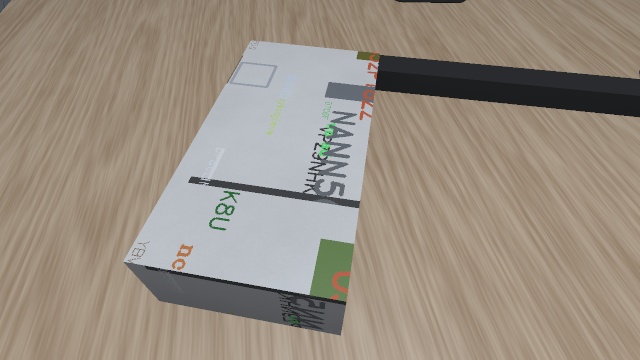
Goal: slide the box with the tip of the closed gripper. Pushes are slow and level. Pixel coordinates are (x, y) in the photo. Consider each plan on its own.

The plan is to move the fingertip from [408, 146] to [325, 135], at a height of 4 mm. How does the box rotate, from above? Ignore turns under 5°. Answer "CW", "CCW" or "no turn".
CCW

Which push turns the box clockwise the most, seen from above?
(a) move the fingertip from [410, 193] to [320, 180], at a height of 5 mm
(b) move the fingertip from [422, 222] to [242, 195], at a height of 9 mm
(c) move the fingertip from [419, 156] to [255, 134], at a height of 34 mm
(b)

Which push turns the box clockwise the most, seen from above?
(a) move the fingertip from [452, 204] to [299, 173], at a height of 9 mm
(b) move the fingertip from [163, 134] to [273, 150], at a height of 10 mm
(b)

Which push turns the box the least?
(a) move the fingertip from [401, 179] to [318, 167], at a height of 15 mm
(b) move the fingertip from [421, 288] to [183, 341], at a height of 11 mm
(a)
